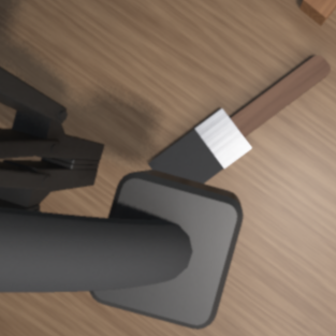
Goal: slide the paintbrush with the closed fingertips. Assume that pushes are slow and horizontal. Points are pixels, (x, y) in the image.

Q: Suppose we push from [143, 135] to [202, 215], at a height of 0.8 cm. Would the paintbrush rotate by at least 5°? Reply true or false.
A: true
